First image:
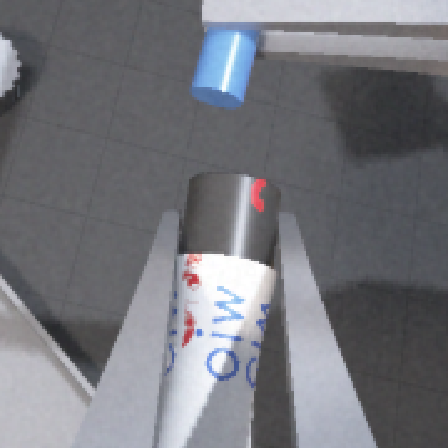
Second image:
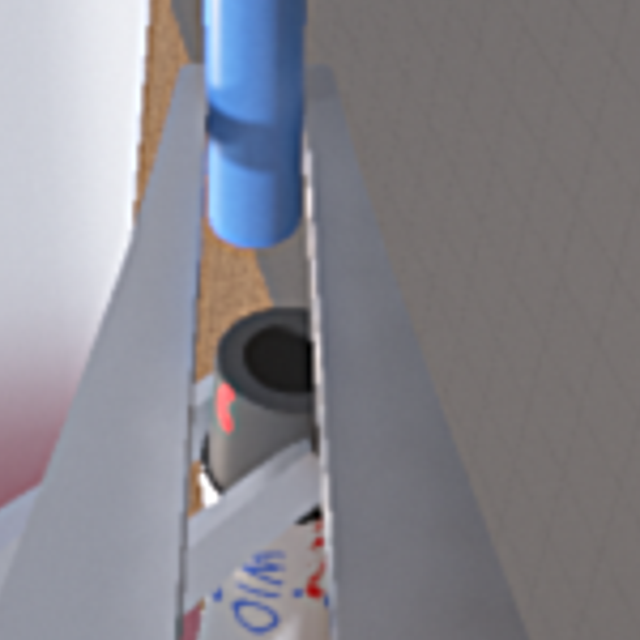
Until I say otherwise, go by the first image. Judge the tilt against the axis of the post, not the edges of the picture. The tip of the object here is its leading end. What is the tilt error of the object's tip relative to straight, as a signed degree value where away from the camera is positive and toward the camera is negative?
+4°

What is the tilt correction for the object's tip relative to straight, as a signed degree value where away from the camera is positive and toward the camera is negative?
-4°

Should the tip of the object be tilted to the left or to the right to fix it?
The tip should be tilted to the right.

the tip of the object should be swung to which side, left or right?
right

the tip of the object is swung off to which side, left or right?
left

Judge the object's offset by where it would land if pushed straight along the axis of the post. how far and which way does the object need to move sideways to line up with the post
7.2 mm left

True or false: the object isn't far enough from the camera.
False

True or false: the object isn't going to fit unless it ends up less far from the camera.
True
